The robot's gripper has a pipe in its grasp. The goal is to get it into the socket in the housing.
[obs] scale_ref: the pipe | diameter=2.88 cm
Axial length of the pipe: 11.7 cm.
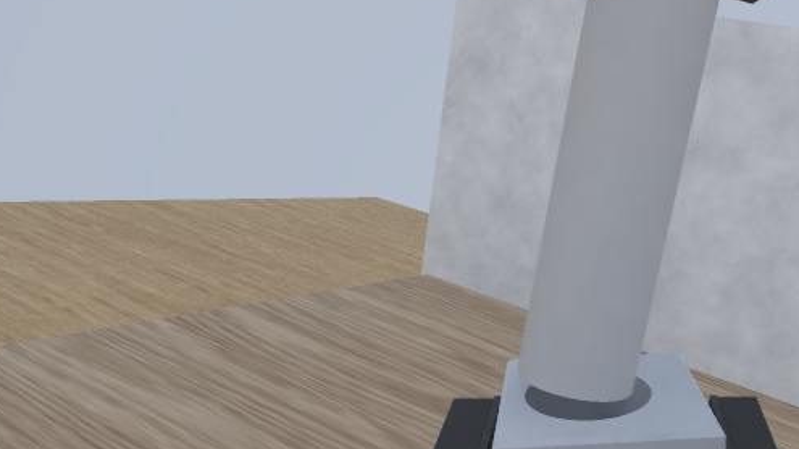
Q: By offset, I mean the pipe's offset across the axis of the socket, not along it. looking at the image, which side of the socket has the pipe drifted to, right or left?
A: left
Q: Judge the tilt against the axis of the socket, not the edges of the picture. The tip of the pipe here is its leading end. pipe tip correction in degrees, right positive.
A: 13
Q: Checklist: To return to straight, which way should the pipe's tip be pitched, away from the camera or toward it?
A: The tip should be pitched 5° away from the camera.
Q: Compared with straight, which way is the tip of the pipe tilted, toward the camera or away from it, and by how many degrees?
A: Toward the camera, 5°
